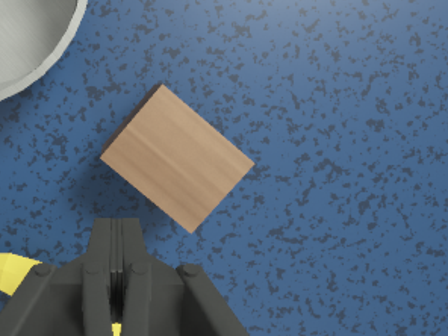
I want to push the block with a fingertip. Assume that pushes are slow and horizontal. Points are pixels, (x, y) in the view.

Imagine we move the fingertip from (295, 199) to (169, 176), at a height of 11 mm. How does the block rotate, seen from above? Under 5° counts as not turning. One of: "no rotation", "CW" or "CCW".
CW
